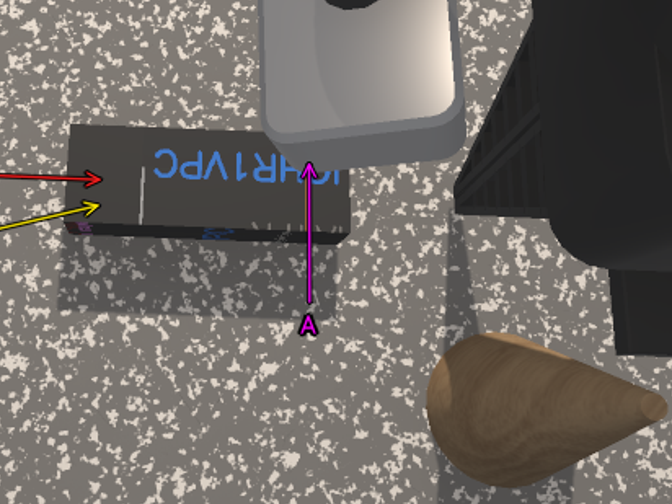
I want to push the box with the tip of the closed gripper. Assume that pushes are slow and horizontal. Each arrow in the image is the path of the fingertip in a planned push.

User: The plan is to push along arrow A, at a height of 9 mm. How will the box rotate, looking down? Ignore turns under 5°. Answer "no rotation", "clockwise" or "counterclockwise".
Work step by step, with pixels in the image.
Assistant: The push goes from (309, 302) to (309, 164).
In the image, it goes mostly up.
The center of mass is at (206, 185).
The push's line passes right of the center of mass.
Pushing up, right of the center of mass, turns it counterclockwise.
Answer: counterclockwise
